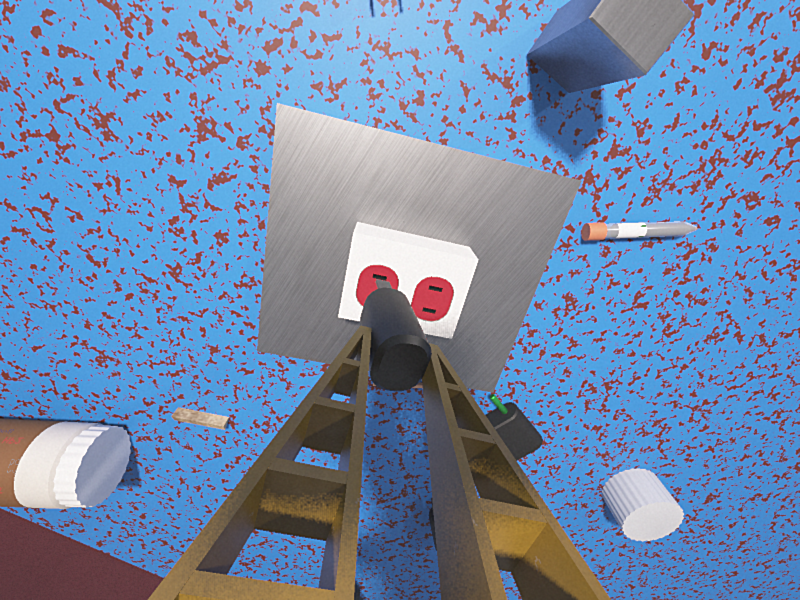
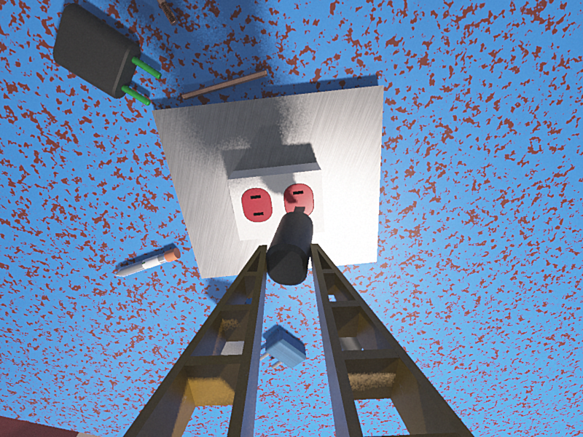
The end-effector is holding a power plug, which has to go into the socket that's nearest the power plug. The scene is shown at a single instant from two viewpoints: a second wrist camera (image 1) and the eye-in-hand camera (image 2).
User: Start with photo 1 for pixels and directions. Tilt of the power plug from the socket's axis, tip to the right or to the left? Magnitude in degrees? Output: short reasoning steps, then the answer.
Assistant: Tip at (378, 293)
50 mm back along its center line: (398, 356)
If it were straight, that would be at (374, 352)
The difference has a component of 24.7 px to the right
At about 2.93 px/mm, that's 24.7 / 2.93 = 8.4 mm
Its rear end leans asin(8.4 / 50) = 10° that way, so its tip points to the left
Final answer: 10° left
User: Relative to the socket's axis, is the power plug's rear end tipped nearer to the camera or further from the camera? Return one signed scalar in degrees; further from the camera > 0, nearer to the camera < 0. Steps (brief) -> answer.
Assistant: Tip at (378, 293)
50 mm back along its center line: (398, 356)
If it were straight, that would be at (374, 352)
The difference has a component of 3.5 px further from the camera
At about 2.49 px/mm, that's 3.5 / 2.49 = 1.4 mm
Its rear end leans asin(1.4 / 50) = 2° that way, so its tip points nearer to the camera
Final answer: 2
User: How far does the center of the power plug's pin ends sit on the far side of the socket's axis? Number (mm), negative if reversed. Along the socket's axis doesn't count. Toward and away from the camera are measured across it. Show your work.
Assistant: Photo 1: tip at (378, 293), socket at (377, 288)
Photo 2: tip at (300, 216), socket at (298, 201)
Let g be the gap along the axis, d the offset away from photo 1's camera, and s the offset to the right in photo 1
s ≈ 0.8 mm
In photo 1 it looks 2.3 mm out along the axis: 0.39 g + 0.92 d - 0.01 s = 2.3
In photo 2 it looks 9.7 mm out along the axis: 0.36 g - 0.93 d + 0.08 s = 9.7
Solving: g = 15.9 mm, d = -4.2 mm
Final answer: -4.2
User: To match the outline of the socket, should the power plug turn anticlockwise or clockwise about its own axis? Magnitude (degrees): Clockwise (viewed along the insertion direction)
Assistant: 4° anticlockwise
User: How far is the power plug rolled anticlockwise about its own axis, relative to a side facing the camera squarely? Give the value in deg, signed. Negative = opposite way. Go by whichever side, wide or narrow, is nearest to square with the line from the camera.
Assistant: -32
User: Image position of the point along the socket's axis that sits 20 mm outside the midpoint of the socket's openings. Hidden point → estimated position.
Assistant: (375, 305)
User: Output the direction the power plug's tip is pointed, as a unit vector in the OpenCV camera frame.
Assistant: [-0.19, -0.45, 0.87]
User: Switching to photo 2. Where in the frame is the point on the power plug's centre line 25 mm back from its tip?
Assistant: (295, 235)
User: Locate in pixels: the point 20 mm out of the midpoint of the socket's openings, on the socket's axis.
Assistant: (300, 212)
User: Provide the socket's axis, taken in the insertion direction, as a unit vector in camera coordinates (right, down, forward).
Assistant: [-0.03, -0.42, 0.91]
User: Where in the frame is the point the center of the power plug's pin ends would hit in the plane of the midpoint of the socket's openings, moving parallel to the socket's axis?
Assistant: (299, 207)
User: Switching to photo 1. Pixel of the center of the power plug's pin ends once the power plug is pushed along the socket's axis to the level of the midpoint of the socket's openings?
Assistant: (379, 281)
